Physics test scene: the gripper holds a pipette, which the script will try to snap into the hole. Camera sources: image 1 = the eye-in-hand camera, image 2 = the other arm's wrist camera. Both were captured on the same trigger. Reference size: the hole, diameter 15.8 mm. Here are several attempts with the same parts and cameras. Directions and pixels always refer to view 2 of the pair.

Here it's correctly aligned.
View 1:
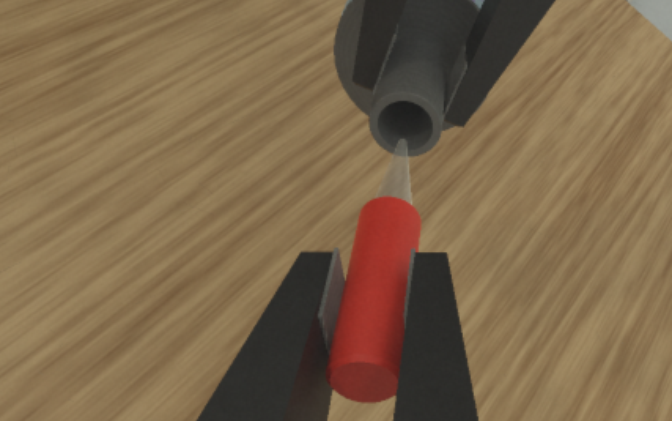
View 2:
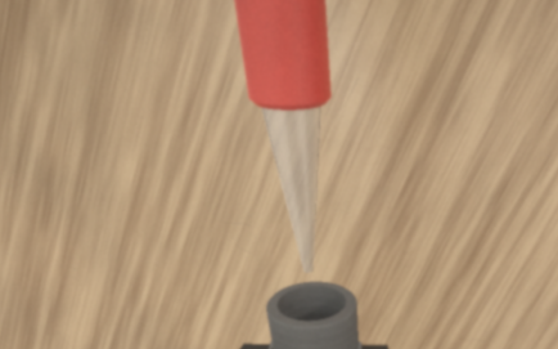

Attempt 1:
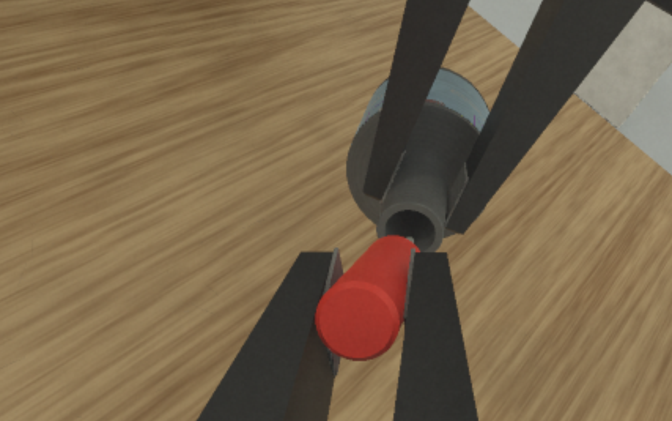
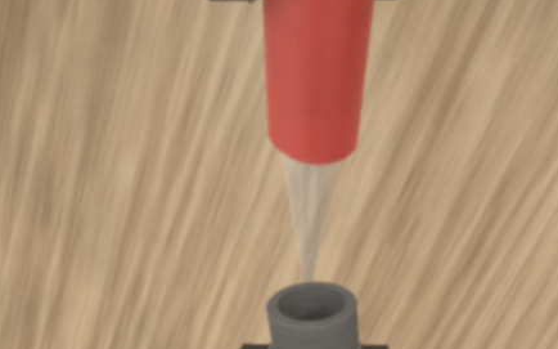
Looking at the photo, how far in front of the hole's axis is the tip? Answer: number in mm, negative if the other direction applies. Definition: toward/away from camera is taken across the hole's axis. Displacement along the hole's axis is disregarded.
+1.6
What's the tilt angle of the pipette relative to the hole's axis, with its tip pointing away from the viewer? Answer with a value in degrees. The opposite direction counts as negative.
+20

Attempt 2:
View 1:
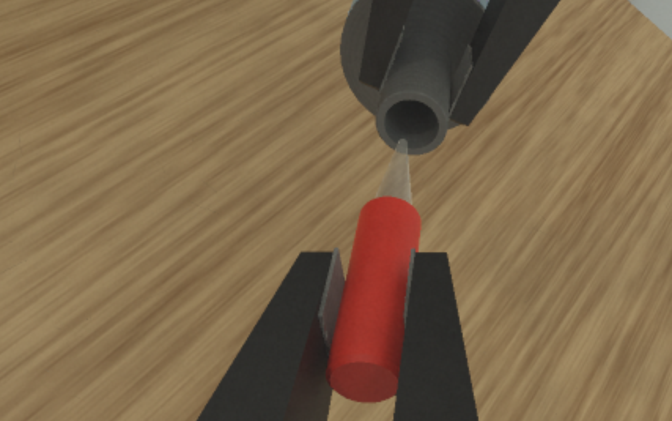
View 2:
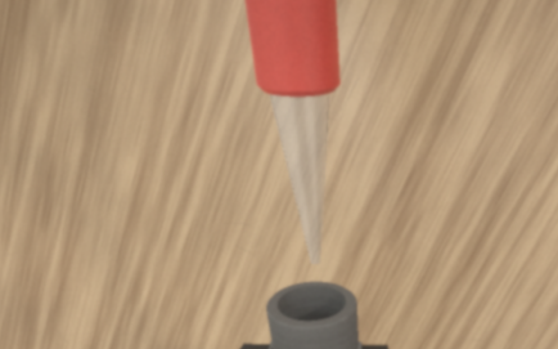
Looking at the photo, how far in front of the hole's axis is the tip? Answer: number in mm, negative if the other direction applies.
+0.4
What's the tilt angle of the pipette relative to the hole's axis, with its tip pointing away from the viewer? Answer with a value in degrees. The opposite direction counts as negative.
0

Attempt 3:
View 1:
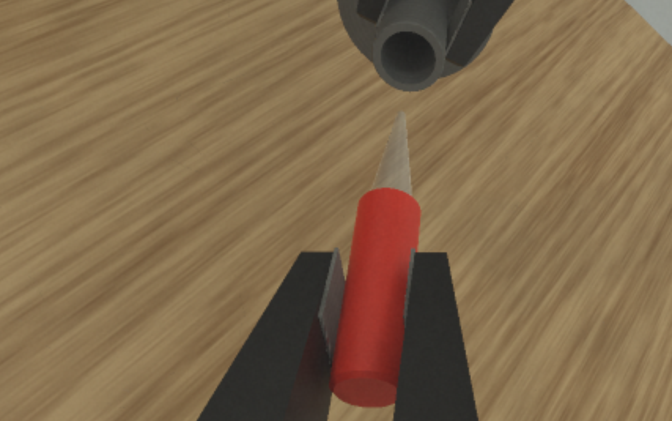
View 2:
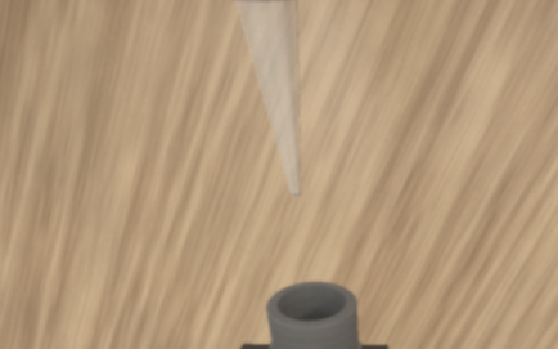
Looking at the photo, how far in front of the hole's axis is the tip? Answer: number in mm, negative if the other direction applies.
-4.1
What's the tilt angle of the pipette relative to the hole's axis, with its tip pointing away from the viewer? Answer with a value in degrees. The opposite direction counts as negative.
-9

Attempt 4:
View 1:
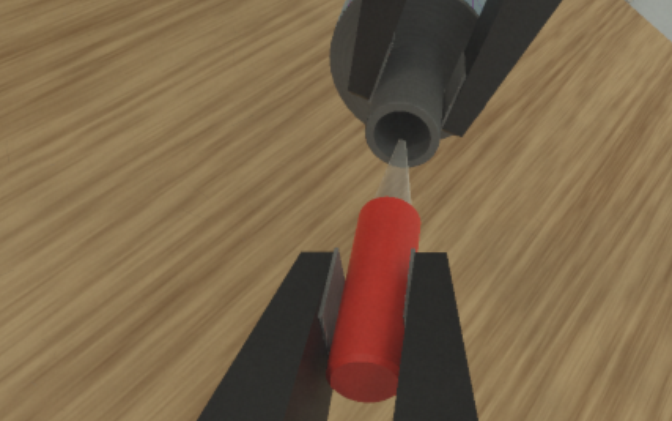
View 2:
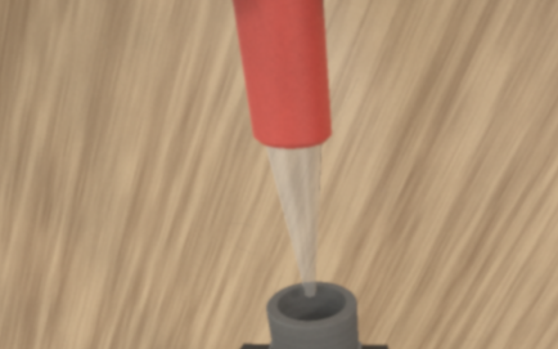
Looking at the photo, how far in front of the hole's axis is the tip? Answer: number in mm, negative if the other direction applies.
-0.7
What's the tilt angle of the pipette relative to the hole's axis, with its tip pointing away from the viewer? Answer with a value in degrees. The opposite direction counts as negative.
0
